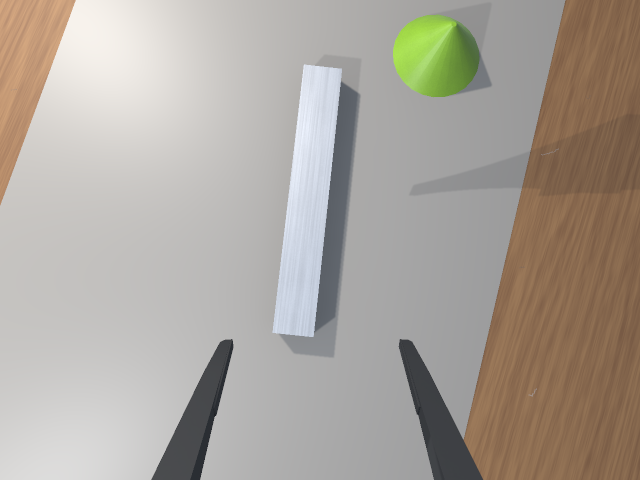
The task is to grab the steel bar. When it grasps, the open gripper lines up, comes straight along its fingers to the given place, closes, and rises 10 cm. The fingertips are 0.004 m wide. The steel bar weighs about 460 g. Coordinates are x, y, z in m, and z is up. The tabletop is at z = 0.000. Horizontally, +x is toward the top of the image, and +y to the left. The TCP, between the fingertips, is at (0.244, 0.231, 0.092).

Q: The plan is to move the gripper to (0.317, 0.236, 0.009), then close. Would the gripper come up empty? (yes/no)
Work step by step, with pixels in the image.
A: Open fingertips: (257, 198) and (359, 199)
Their height above the table: 0.009 m
Way in: clear.
The fingers overlap it by 0.009 m from their tips.
Width at the pads: 0.024 m
Once gripped, the pads press on it about 5° from head-on.
Weight: about 460 g
Center of mass: (308, 198)
The pads can hold that.
Answer: no

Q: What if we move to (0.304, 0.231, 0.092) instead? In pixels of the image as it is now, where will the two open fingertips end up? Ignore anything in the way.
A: (236, 189) and (396, 190)

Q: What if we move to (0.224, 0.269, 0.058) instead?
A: (167, 372) and (304, 371)
